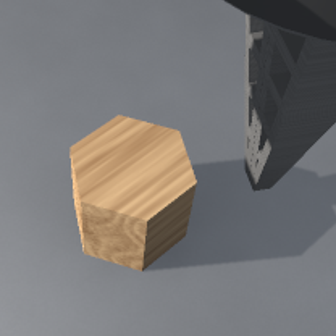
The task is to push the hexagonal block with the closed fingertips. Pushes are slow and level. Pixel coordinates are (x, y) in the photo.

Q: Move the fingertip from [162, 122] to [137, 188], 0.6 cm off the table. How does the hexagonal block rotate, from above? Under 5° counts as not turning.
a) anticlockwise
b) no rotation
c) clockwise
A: b
